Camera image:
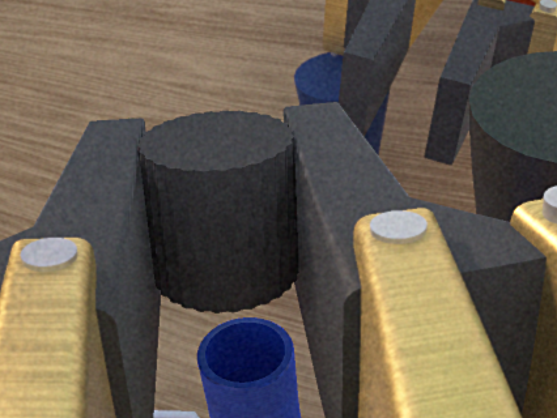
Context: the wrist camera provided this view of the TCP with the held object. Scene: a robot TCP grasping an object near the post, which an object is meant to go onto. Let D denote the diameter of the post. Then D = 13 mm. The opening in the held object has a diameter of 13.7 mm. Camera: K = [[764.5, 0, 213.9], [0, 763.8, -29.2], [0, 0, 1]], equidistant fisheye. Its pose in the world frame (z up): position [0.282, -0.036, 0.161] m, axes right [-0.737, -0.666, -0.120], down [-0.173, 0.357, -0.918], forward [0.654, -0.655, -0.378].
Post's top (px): (245, 351)
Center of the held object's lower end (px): (226, 271)
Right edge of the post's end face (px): (293, 343)
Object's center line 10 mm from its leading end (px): (220, 200)
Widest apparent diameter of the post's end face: 98 px
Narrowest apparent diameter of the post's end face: 72 px
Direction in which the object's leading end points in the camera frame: [0.07, 0.98, 0.17]
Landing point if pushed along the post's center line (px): (238, 344)
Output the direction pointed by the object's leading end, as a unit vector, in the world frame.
[-0.11, 0.19, -0.98]
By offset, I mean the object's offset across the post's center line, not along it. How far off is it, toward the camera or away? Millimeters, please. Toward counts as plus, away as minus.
-1.4 mm
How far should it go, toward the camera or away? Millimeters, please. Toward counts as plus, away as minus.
+1.4 mm
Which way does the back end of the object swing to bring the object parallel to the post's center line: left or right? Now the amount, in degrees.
3.7 deg left
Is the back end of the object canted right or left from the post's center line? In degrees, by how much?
3.7 deg right
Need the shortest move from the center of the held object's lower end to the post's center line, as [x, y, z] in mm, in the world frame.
[-1.5, 0.4, 0.0]
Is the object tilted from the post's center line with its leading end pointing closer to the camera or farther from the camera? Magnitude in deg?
12.0 deg closer
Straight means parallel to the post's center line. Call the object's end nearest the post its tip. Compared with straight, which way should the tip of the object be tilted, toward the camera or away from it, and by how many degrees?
Away from the camera, 12.0°
